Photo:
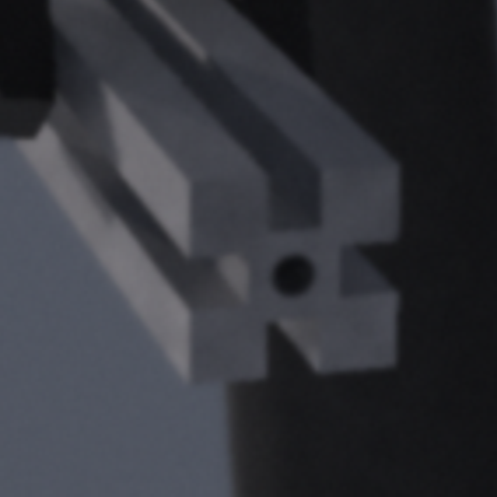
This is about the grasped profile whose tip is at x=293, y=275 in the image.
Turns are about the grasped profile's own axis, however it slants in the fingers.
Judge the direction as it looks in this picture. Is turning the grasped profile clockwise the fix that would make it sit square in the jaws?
Yes
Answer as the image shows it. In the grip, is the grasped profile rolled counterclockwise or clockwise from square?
Counterclockwise
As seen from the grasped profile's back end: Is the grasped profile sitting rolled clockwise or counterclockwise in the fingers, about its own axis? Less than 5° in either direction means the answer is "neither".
Clockwise
